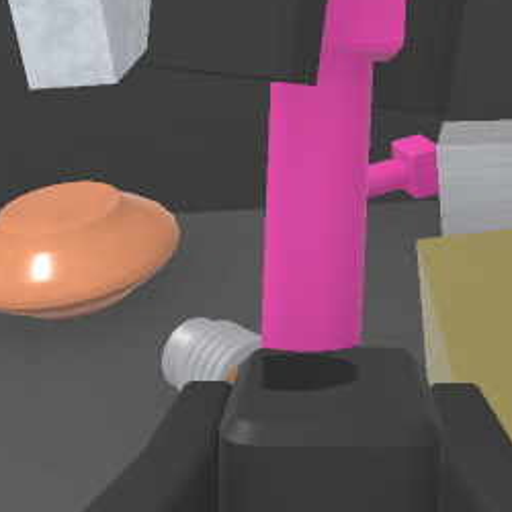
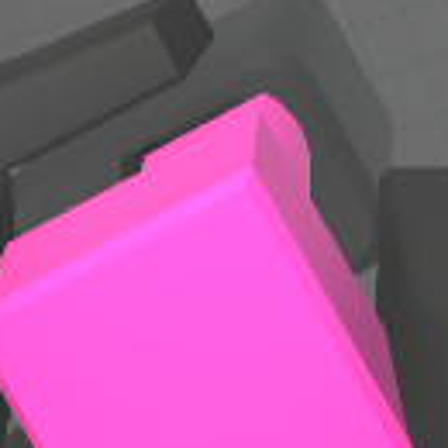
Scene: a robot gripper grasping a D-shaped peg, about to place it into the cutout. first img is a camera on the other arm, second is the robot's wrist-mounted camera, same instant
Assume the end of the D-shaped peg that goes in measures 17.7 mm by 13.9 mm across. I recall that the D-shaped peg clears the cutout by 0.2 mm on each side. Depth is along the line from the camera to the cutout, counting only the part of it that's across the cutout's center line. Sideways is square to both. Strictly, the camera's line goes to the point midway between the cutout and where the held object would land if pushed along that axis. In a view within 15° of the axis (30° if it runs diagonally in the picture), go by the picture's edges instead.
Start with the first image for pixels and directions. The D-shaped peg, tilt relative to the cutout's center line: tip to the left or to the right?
left
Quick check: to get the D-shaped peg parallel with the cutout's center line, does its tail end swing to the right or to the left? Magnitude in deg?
left, 2°
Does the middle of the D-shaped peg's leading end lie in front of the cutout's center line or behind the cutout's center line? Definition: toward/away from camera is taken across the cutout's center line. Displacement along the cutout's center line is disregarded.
behind
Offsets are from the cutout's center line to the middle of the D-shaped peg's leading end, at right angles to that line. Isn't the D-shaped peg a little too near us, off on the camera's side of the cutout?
No
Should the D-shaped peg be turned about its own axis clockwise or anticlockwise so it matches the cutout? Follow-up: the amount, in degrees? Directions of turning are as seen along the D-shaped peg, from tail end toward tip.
0°
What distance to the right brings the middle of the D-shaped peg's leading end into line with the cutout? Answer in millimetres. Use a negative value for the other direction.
-0.3
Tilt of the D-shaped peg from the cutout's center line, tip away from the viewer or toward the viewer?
toward
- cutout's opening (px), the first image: [297, 371]
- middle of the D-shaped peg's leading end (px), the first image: [299, 337]
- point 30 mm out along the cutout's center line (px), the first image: [297, 160]
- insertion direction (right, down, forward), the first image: [-0.01, 0.99, 0.11]
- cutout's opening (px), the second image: [201, 168]
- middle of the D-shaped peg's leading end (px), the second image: [227, 165]
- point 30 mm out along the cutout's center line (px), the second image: [162, 257]
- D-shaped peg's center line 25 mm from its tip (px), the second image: [213, 241]
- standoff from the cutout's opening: 4.0 mm
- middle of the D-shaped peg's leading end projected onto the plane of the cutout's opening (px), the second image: [231, 155]
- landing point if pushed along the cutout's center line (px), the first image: [299, 364]
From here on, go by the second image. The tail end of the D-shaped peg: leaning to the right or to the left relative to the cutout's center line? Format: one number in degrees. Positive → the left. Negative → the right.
-3
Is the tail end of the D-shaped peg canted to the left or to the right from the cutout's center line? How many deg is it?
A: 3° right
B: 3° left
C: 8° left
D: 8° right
A
